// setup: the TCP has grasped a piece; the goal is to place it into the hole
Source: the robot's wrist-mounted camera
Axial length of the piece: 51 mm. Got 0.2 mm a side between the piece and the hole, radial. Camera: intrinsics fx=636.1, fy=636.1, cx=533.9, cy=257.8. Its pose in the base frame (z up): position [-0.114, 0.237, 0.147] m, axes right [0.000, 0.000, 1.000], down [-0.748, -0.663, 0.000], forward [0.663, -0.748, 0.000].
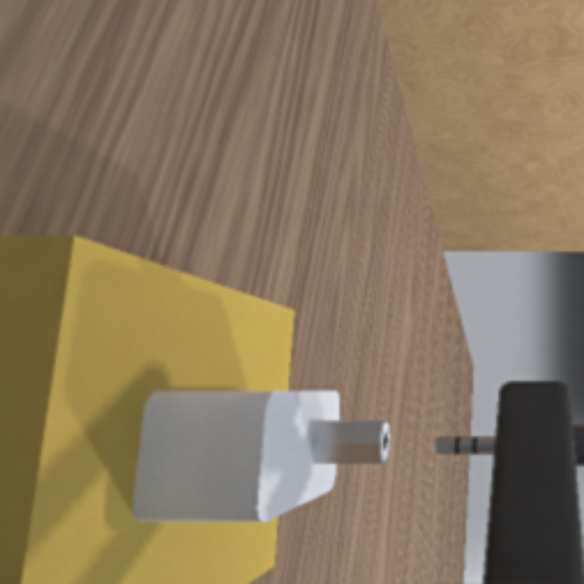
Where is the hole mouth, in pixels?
[385, 441]
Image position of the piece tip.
[435, 445]
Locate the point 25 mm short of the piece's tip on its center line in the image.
[557, 445]
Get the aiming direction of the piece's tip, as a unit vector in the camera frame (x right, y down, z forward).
[-1.00, 0.00, 0.00]
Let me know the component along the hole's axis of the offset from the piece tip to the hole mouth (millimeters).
10.8 mm
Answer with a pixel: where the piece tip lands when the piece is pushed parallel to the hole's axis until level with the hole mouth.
[382, 445]
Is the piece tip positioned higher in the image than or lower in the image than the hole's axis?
lower
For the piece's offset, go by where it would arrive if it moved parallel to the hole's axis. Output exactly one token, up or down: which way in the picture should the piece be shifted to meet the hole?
up
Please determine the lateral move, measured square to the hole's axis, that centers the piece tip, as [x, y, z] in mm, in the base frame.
[1.7, -1.6, 0.0]
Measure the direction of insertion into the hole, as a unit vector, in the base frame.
[0.00, 0.00, -1.00]
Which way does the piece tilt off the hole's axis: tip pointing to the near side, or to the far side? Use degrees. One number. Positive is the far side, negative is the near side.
0
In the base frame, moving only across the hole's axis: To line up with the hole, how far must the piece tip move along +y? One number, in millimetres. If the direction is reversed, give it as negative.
-1.6
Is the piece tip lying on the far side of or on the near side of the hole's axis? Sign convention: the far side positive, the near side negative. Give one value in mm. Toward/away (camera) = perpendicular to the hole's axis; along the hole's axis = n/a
-2.2
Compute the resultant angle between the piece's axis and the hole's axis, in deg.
0 degrees
